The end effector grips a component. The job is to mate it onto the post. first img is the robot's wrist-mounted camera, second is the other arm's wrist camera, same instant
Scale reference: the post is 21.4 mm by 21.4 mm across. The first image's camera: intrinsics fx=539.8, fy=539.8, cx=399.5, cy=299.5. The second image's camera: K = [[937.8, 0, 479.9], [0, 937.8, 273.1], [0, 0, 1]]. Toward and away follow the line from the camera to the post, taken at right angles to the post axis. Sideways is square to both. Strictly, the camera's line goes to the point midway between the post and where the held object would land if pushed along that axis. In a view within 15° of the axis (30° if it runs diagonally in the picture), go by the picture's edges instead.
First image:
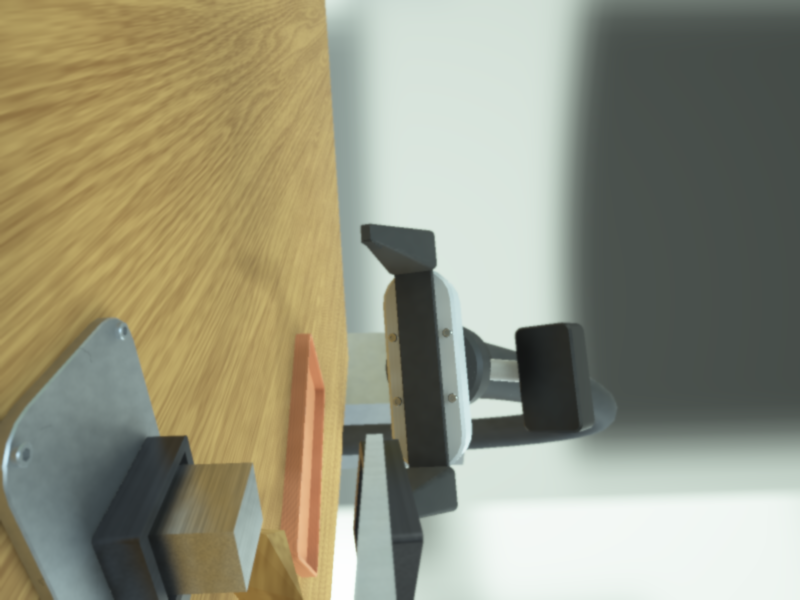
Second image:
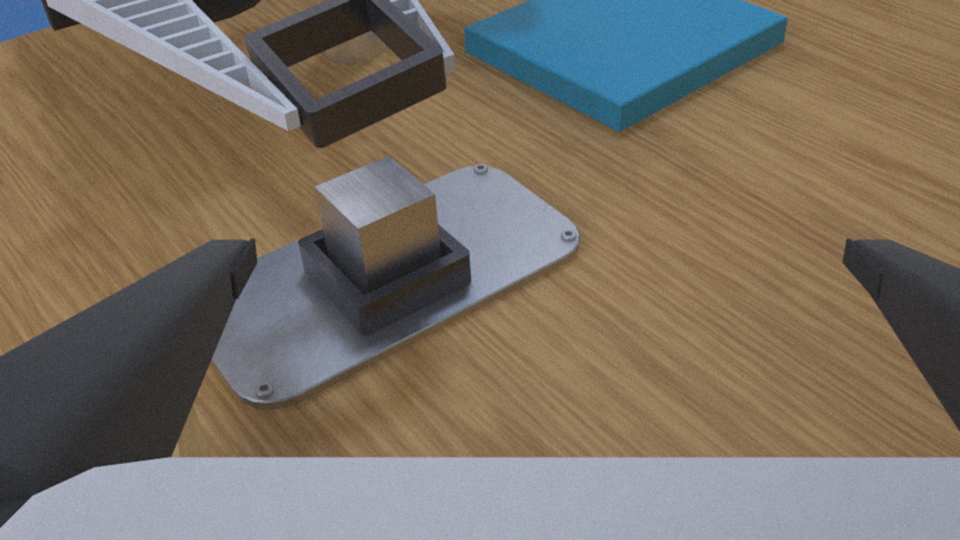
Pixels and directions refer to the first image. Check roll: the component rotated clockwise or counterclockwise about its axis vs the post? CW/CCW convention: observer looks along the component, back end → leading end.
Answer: clockwise
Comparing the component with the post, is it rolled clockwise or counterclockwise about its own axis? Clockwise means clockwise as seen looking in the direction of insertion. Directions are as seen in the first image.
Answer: clockwise
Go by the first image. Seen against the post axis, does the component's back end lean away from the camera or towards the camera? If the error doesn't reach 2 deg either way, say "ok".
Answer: away
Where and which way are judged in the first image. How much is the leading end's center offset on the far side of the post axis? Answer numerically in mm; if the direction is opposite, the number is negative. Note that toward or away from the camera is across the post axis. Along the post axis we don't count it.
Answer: -2
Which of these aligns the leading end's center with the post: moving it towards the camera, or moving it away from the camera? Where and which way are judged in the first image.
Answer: away
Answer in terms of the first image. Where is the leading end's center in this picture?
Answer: (362, 533)
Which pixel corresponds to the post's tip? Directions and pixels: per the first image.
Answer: (249, 524)
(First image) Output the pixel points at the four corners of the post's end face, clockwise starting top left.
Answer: (252, 462), (262, 519), (246, 591), (233, 531)
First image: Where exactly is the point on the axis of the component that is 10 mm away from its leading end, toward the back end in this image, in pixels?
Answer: (402, 531)
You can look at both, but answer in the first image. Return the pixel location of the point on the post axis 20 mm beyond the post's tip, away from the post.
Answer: (329, 521)
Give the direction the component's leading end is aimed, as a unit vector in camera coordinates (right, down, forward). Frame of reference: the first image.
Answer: [-0.98, -0.01, -0.20]
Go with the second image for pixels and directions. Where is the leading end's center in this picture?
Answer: (349, 80)
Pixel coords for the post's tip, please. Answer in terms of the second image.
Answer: (374, 190)
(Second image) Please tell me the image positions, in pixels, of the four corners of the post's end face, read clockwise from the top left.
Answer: (314, 186), (388, 155), (435, 194), (358, 228)
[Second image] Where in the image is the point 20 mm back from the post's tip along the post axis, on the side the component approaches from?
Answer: (363, 119)
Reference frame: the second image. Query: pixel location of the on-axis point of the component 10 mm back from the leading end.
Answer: (341, 44)
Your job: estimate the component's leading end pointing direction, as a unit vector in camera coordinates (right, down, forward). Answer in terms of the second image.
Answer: [0.06, 0.63, 0.77]
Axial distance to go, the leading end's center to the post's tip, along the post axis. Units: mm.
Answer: 28 mm
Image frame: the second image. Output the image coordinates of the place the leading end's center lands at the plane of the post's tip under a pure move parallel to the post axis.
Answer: (365, 184)
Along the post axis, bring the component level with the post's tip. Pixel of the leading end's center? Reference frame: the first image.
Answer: (247, 538)
